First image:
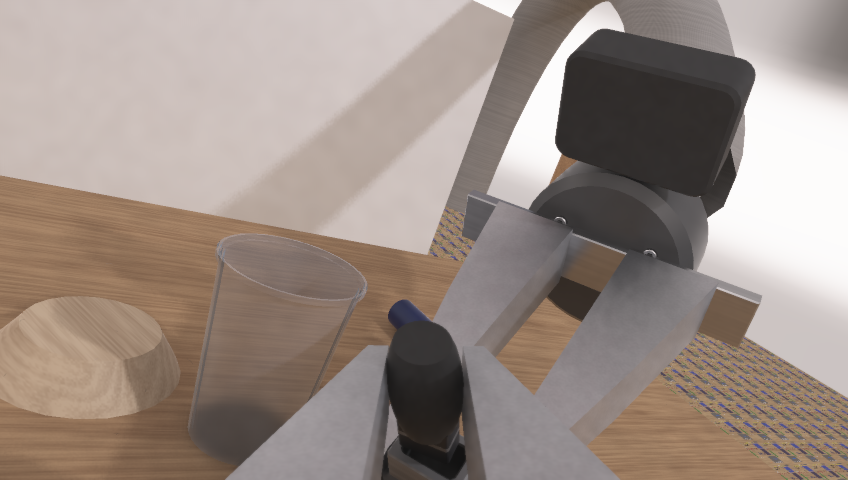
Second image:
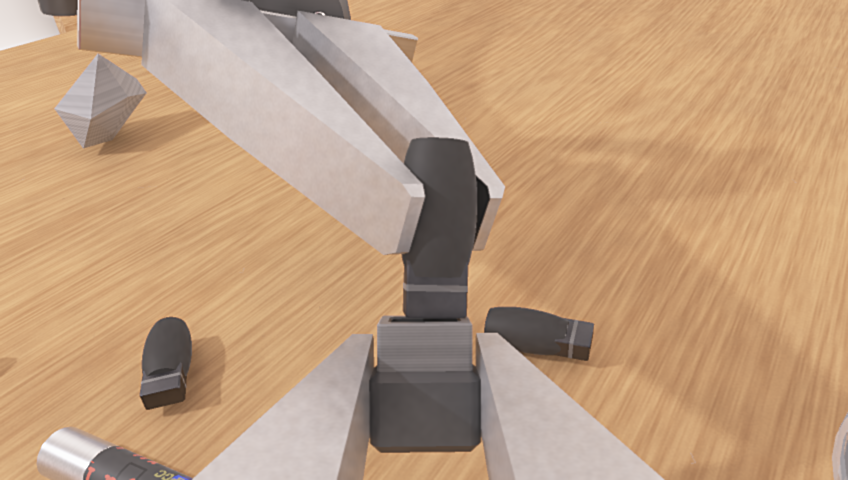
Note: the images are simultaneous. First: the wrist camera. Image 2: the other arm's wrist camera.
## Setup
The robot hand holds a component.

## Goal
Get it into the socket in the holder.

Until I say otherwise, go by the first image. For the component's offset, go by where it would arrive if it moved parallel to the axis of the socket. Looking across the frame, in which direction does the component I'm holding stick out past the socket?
To the left.

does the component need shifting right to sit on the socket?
yes

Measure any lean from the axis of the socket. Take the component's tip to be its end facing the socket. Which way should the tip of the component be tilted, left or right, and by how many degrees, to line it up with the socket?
Left, 2 degrees

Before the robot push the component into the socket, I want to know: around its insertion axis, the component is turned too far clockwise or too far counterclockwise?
Too far counterclockwise

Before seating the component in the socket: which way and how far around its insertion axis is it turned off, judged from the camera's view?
counterclockwise 7°

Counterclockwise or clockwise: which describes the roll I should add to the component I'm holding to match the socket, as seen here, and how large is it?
Clockwise, 7°.

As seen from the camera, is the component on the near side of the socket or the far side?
far

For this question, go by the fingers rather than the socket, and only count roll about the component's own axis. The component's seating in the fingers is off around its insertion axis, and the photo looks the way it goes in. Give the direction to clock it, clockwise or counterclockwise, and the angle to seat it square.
counterclockwise, 25°

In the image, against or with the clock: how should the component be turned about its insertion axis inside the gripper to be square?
against the clock
